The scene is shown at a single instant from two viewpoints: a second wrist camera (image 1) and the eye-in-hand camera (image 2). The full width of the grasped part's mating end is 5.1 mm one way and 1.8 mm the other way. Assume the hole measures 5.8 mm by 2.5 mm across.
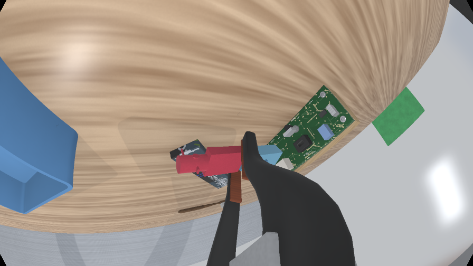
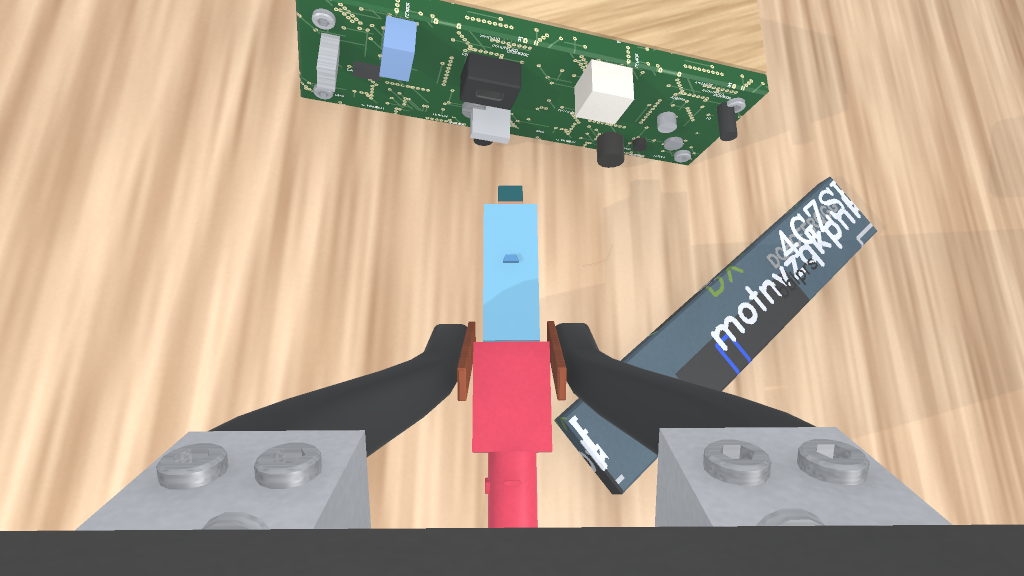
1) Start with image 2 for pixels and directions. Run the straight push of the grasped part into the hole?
Not yet. Turn the grasped part 16° clockwise, as seen from its rear end. Move the grasped part 0.48 cm to the left and 0.28 cm further from the camera. Then slide it straight in.
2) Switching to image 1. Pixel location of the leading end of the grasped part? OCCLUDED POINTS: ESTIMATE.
(280, 154)
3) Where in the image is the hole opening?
(300, 143)
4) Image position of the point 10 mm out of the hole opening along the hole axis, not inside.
(293, 144)
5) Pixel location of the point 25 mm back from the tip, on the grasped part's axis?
(251, 157)
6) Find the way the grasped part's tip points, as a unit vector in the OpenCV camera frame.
[0.82, 0.00, 0.58]
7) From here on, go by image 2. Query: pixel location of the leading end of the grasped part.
(510, 187)
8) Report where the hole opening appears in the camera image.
(489, 95)
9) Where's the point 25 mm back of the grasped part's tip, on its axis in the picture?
(511, 303)
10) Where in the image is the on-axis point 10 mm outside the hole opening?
(488, 133)
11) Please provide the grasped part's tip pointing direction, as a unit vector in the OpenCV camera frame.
[-0.01, -0.95, 0.30]
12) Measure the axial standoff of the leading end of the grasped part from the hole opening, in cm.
2.46
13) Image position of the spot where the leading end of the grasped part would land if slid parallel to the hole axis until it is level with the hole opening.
(511, 87)
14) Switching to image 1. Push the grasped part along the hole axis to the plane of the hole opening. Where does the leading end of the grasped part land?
(299, 151)
